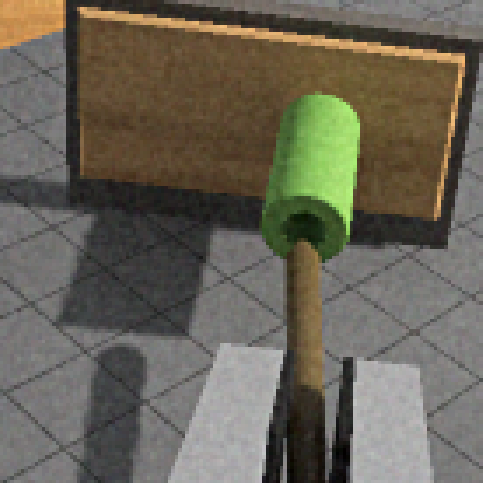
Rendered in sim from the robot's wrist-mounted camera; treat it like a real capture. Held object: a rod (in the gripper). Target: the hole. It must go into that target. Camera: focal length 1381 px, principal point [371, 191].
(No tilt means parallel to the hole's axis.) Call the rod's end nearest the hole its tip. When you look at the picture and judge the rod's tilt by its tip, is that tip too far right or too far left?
The tip is too far left.
